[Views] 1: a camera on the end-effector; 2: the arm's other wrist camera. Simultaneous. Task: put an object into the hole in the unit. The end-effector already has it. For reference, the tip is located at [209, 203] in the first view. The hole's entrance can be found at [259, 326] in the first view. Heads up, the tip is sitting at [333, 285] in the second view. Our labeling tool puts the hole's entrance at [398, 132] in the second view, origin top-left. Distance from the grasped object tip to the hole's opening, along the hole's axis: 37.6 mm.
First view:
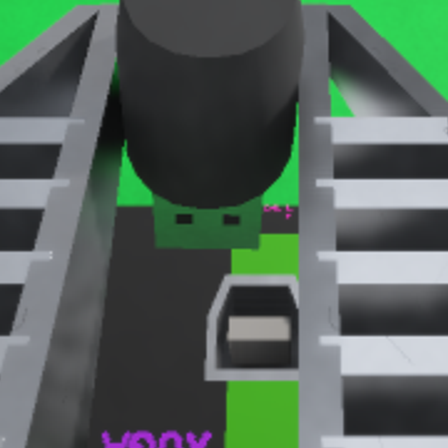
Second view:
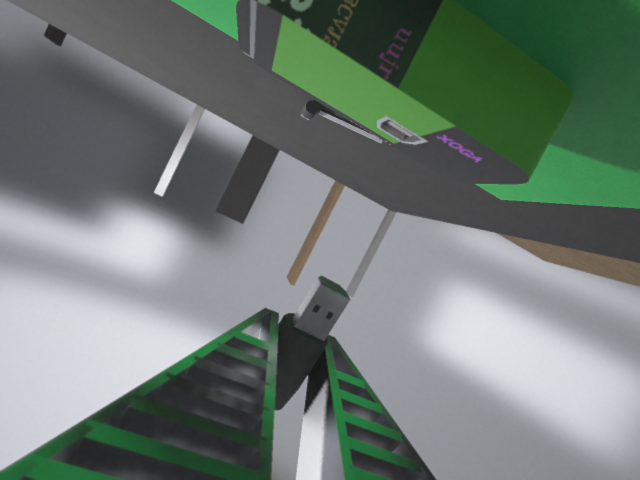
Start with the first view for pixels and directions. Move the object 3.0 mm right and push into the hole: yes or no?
No. Swing the object's rear end 3° left and 6° down in the image, pivoting on its tip. Then make that move, and slide it straight in.
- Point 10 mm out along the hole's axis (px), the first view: [256, 301]
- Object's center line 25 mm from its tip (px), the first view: [210, 41]
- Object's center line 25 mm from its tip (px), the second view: [279, 371]
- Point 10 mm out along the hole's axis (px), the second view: [377, 172]
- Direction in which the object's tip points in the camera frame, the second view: [0.51, -0.85, -0.14]
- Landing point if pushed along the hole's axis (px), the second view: [408, 139]
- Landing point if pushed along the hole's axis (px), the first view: [230, 321]
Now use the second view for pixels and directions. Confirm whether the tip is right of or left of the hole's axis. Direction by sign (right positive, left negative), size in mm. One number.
2.7
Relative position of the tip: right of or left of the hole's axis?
Right
